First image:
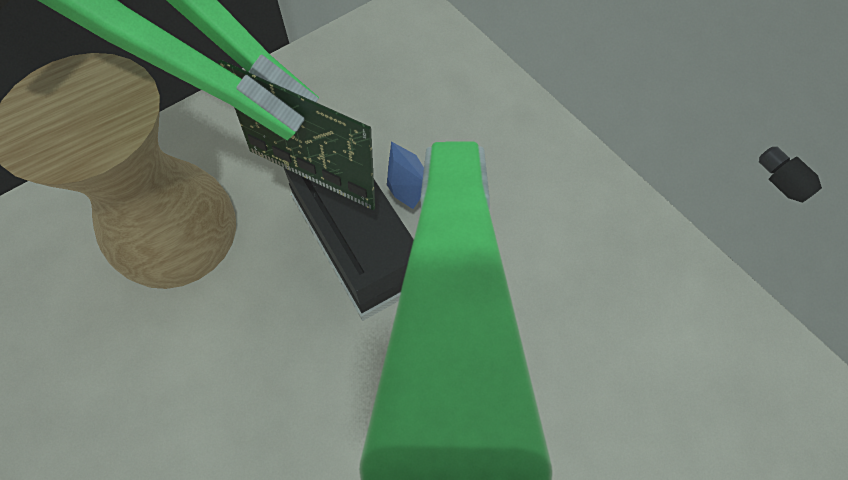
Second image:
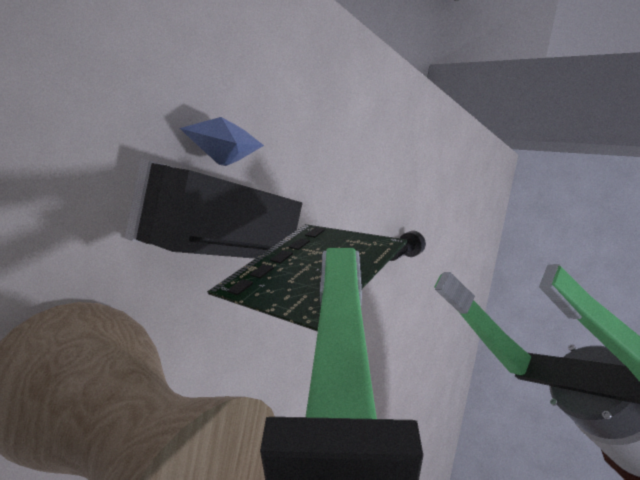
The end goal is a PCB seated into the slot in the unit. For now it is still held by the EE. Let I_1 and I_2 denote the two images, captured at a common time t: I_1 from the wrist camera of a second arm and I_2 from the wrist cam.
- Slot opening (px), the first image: [329, 218]
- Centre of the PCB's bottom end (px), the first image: [311, 179]
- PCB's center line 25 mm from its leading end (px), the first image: [304, 148]
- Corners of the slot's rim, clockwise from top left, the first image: [297, 170], [302, 167], [364, 272], [359, 274]
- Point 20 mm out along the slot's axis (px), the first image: [323, 199]
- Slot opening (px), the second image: [243, 245]
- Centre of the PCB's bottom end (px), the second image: [262, 254]
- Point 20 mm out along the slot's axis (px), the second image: [269, 252]
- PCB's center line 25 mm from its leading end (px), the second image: [300, 263]
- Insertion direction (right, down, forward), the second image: [-0.80, -0.20, 0.57]
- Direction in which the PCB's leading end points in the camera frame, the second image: [-0.80, -0.14, 0.58]
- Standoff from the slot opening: 25 mm
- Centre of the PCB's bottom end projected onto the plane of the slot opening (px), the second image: [229, 244]
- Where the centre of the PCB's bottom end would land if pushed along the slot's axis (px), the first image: [319, 204]

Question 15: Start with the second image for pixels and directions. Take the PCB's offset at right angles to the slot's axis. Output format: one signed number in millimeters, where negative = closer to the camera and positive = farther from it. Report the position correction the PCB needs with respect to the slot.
10

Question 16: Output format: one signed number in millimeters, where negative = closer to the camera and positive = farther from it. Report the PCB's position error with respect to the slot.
-10

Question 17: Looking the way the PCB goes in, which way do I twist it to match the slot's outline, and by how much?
Clockwise, 32°

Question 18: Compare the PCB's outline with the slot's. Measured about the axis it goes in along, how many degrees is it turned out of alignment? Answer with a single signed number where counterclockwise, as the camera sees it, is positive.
+32 degrees

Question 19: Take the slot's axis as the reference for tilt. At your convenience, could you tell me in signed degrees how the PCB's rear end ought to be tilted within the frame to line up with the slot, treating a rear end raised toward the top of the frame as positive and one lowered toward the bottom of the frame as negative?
-3°

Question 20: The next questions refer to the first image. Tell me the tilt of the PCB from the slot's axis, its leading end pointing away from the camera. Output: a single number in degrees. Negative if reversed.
-1
